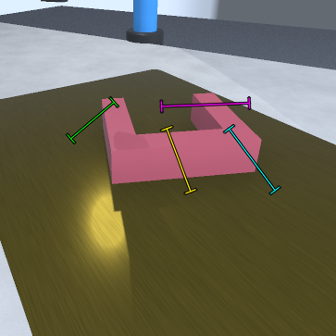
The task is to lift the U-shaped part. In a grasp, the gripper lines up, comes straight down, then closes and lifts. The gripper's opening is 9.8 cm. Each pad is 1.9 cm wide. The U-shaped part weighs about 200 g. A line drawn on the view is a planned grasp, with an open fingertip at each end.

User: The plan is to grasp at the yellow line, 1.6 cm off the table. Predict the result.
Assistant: It's held firmly, and lifts cleanly.
